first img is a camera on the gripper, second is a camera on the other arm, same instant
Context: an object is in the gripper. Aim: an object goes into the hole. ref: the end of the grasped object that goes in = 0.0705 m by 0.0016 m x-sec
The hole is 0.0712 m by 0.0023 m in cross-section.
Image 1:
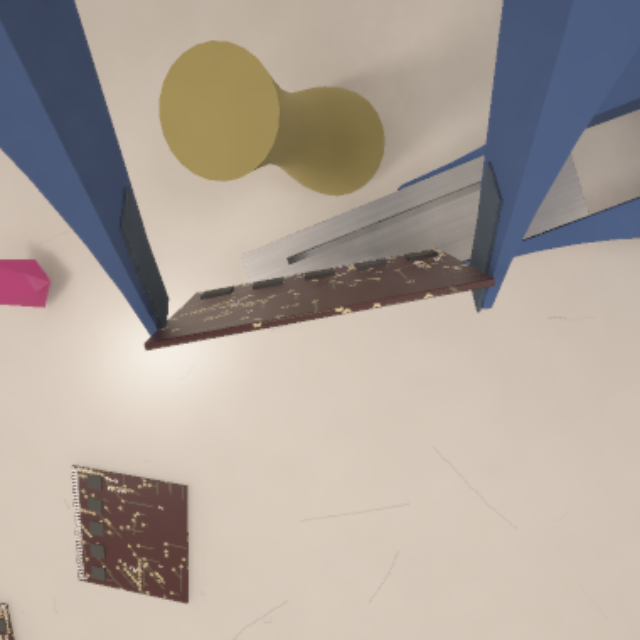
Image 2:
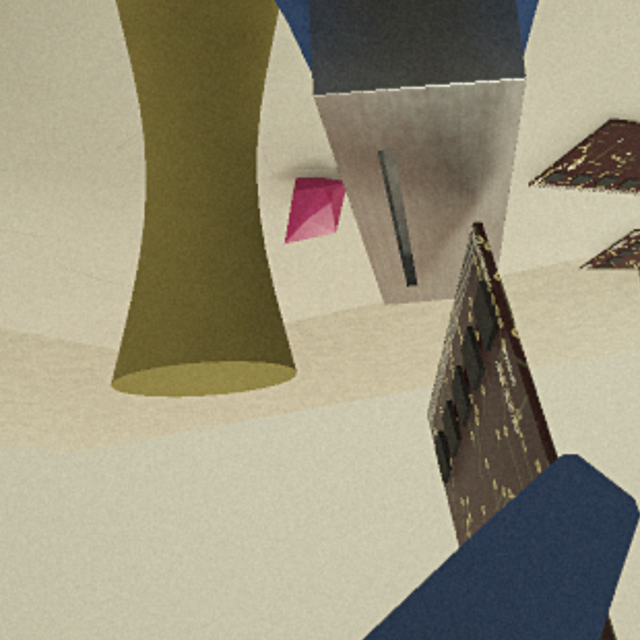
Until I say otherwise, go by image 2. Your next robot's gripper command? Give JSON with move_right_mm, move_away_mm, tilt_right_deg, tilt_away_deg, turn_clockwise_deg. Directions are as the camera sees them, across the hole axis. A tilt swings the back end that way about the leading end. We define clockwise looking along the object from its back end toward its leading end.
{"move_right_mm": -7.3, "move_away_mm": -23.0, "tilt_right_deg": -8, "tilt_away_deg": 17, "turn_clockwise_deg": -11}

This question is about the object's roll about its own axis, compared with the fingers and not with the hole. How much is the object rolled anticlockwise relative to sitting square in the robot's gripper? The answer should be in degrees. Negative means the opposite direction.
6

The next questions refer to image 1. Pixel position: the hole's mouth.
(392, 220)

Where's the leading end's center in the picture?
(317, 272)

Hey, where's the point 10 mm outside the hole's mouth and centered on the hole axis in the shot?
(384, 220)

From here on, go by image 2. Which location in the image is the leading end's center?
(449, 332)

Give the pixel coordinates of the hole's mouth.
(402, 232)

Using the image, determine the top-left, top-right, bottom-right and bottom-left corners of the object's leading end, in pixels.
(471, 227), (480, 226), (434, 409), (427, 410)

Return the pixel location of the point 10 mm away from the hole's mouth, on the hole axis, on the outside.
(406, 287)

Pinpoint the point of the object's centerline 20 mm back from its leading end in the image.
(474, 424)

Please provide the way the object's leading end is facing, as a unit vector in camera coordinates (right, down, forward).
[-0.24, -0.79, 0.57]

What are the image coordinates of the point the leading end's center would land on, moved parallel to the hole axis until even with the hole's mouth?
(443, 266)

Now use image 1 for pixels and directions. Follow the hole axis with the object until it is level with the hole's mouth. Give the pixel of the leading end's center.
(331, 269)
